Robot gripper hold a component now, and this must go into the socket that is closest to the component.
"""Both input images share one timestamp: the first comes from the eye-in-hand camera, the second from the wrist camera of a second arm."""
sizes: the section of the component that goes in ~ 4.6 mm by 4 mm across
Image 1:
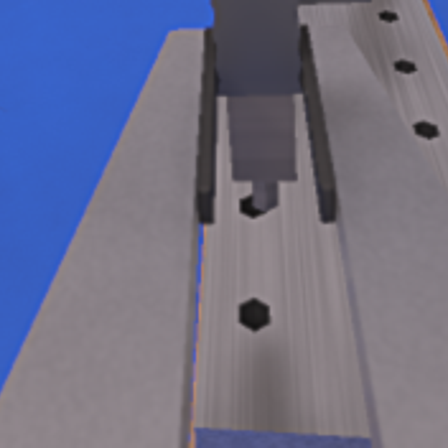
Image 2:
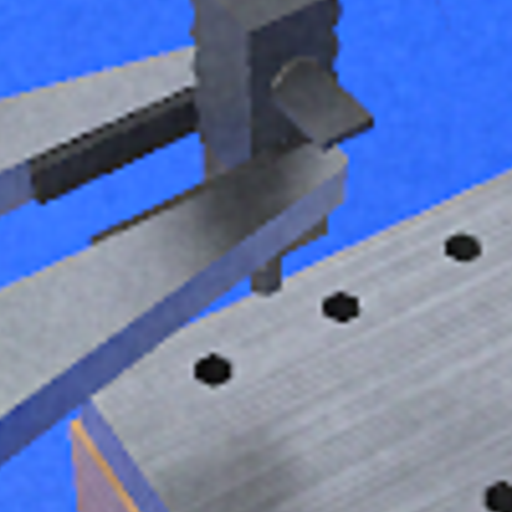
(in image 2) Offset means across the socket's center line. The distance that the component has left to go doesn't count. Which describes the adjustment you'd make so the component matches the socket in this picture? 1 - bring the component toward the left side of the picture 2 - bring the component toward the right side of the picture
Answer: 1

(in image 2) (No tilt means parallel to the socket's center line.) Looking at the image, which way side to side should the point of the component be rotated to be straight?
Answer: Left

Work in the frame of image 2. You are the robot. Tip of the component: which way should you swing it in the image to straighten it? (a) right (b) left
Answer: b

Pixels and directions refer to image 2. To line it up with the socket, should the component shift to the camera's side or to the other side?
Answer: the camera's side

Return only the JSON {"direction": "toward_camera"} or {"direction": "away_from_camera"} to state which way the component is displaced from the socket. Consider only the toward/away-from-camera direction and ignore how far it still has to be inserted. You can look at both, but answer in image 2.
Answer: {"direction": "away_from_camera"}

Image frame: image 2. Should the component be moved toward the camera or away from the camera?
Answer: toward the camera
